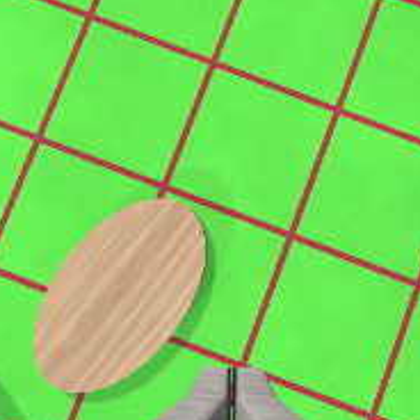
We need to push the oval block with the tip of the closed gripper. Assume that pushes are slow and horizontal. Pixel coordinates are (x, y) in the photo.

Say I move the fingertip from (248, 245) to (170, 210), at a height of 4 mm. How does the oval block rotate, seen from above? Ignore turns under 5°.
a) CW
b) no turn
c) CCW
c
